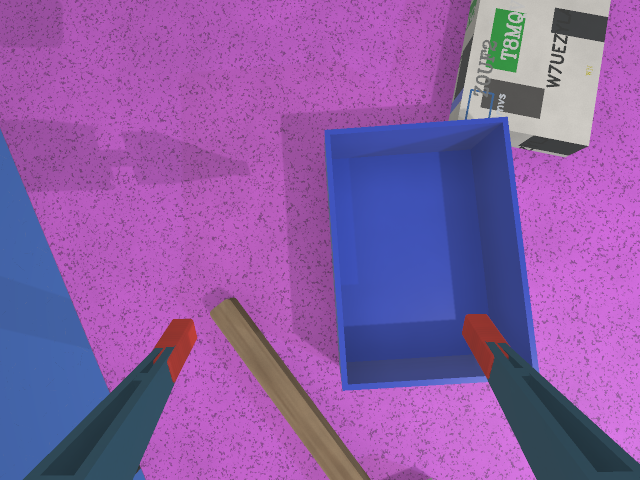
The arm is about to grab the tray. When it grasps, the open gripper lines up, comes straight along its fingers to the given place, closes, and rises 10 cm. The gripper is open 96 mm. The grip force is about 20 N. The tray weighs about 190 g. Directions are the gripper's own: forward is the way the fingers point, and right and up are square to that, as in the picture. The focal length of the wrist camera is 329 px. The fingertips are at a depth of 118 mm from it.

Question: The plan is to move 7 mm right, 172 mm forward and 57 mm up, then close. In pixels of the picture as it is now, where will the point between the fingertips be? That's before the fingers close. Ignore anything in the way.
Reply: [333, 118]

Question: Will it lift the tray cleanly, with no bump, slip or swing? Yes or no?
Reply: No

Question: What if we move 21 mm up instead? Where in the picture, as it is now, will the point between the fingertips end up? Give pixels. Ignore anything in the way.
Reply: [327, 276]

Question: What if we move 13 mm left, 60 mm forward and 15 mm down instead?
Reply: [304, 276]
